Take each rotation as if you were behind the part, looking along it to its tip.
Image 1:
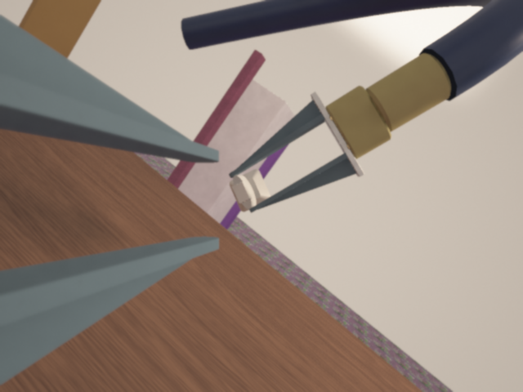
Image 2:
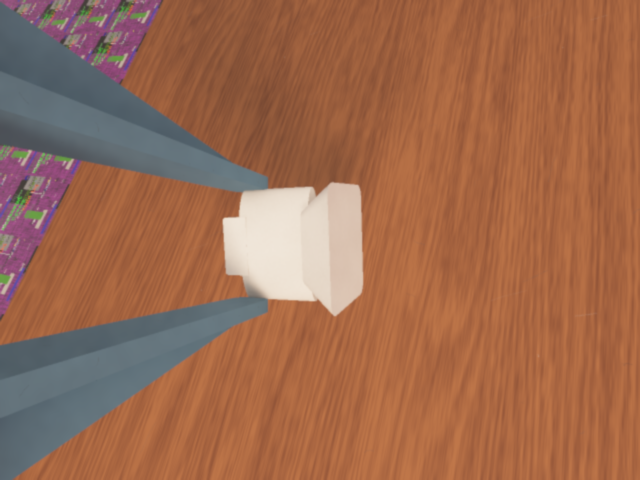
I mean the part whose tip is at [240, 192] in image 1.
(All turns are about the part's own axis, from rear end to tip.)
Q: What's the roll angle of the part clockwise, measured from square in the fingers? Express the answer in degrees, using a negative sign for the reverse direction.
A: -6

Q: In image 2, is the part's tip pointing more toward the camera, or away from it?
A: away
